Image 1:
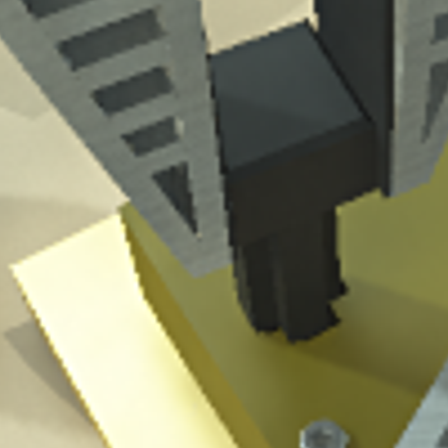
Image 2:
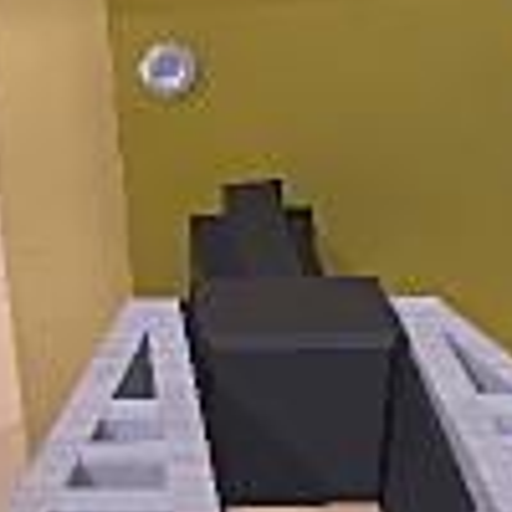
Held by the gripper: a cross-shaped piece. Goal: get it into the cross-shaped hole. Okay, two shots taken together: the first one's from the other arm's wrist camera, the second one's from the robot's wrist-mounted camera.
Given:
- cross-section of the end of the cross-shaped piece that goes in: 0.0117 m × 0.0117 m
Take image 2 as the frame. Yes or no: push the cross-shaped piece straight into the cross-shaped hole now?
No. Roll the cross-shaped piece 6 degrees counterclockwise, as seen from its back end. Shift the cross-shaped piece 1 mm right. Then guide it straight in.
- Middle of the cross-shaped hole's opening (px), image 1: (298, 297)
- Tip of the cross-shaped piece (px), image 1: (289, 301)
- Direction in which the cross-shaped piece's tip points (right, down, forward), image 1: [-0.04, 0.61, 0.79]
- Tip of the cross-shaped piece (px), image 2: (245, 237)
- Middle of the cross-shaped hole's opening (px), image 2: (257, 235)
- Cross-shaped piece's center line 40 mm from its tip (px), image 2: (296, 423)
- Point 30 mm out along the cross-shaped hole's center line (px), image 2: (294, 366)
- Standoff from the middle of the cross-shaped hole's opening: 0 mm
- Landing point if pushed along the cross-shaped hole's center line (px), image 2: (245, 236)
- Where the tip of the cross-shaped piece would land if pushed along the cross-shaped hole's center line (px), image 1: (290, 301)
